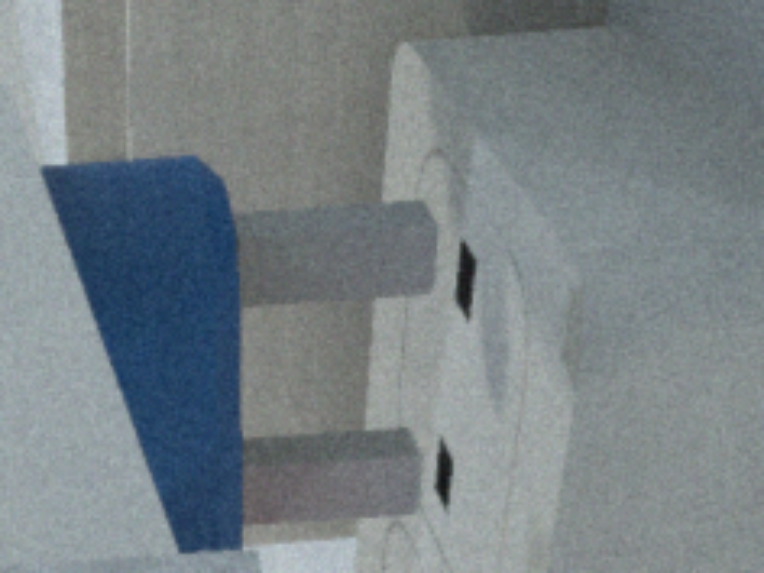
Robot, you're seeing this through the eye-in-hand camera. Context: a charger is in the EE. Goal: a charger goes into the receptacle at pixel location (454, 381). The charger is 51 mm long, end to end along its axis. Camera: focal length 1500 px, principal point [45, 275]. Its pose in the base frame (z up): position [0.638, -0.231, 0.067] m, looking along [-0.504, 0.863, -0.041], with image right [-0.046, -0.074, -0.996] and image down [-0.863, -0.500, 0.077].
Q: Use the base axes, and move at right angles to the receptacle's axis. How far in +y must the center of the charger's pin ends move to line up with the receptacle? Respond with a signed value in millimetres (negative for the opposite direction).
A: 13.5

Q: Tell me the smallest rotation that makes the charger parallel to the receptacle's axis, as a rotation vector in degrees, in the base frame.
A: [4, 2, 0]

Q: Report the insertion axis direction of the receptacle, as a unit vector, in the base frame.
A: [0.00, 0.00, -1.00]

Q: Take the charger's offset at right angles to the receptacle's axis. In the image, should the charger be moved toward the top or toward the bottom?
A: Bottom

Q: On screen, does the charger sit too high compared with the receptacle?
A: Yes

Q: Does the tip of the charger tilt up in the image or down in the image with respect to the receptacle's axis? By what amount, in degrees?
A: Down, 0.8 degrees

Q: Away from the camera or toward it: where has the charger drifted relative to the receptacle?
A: Toward it

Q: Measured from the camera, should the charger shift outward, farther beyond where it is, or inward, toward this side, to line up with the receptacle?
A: Outward

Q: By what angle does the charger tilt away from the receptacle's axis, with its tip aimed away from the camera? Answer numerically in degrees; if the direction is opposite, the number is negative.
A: -3.8

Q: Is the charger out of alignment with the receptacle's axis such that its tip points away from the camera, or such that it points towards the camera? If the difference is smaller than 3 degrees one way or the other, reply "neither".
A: Towards

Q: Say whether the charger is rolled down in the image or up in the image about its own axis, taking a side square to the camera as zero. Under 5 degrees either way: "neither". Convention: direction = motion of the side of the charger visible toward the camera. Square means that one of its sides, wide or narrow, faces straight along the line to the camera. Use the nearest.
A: Down

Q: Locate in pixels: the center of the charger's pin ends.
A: [424, 363]

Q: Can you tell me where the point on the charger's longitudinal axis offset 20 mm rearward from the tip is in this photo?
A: [179, 380]

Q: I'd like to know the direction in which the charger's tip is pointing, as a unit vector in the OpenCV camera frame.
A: [1.00, -0.07, -0.03]

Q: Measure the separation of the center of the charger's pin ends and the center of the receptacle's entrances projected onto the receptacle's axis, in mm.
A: 7.8 mm

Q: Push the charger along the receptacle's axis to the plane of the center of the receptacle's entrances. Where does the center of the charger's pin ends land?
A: [518, 356]
